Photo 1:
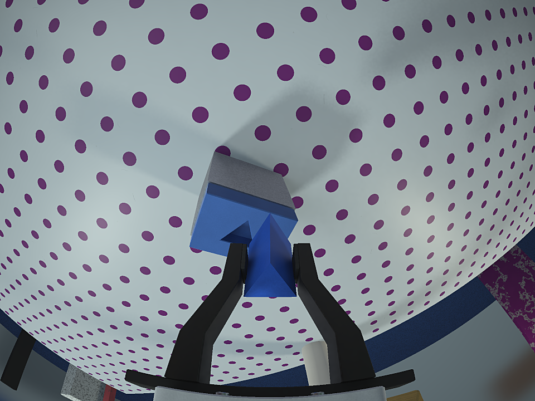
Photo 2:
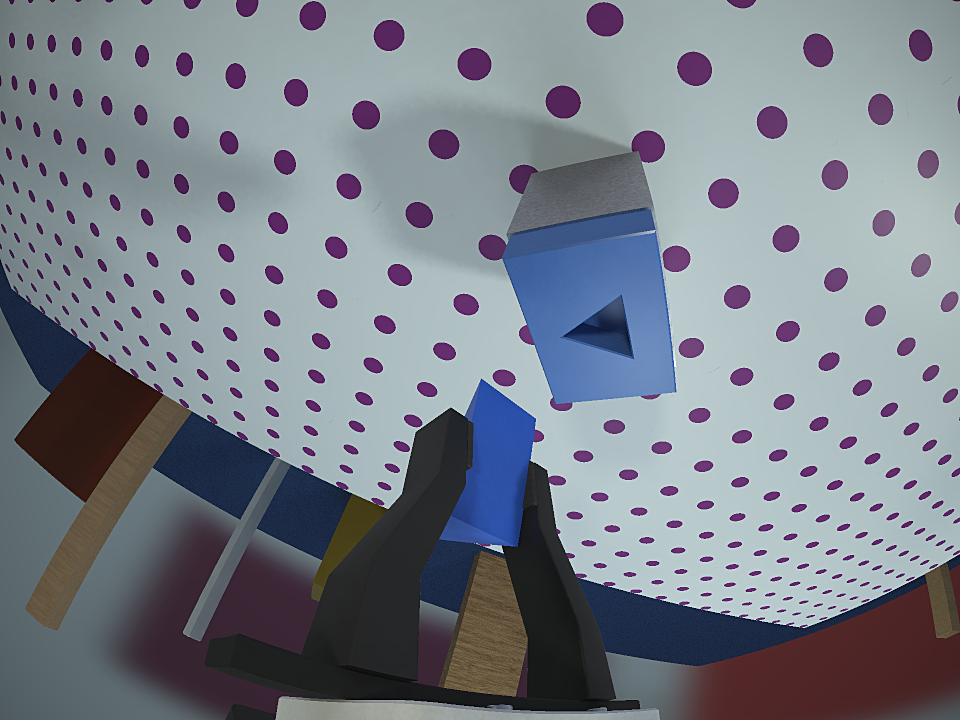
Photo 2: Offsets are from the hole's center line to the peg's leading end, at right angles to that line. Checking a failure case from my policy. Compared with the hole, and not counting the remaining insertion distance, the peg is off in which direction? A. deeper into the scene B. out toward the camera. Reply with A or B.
A

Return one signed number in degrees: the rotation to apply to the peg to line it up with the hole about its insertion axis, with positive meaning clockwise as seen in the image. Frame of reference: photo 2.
23

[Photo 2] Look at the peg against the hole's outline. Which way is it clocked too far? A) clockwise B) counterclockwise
B

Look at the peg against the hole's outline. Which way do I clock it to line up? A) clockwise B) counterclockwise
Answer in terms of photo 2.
A

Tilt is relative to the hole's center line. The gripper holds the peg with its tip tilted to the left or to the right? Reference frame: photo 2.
The tip is tilted to the left.

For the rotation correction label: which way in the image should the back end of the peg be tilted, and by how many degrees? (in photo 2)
Left, 3°

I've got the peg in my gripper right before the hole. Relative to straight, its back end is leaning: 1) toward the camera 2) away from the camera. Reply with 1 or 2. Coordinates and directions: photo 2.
2

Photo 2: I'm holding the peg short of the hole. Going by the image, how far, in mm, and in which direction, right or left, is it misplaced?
37 mm, left

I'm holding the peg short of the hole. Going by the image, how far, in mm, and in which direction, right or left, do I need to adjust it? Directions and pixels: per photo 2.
37 mm, right

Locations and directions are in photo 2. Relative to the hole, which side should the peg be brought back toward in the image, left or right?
Right
